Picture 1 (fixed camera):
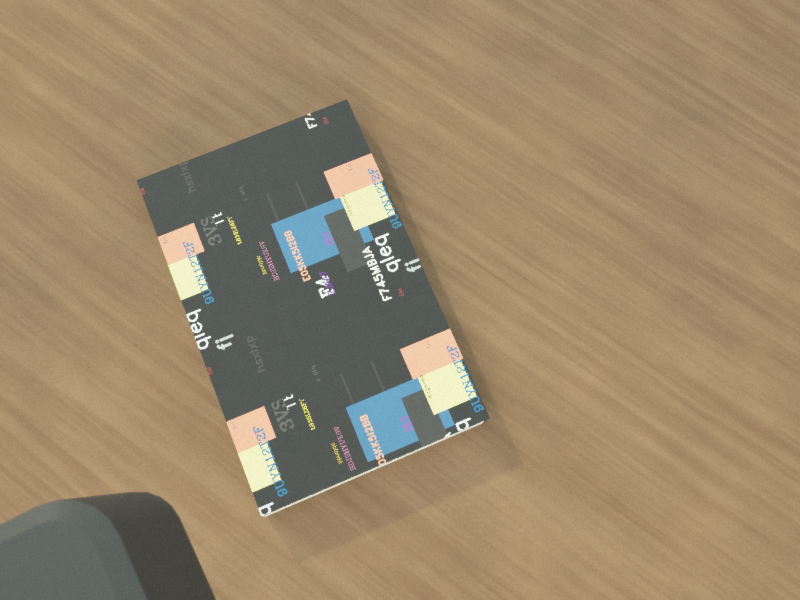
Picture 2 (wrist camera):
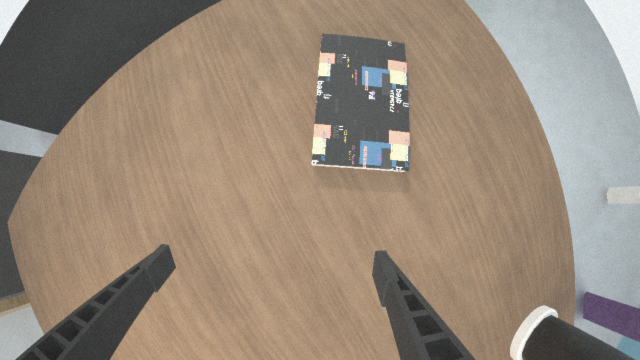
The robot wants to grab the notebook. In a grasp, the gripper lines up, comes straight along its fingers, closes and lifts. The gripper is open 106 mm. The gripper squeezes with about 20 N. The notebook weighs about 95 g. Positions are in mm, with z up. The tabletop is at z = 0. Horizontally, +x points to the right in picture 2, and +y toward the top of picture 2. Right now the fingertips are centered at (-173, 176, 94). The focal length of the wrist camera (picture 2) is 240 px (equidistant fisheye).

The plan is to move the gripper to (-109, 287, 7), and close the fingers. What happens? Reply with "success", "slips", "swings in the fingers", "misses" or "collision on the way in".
success
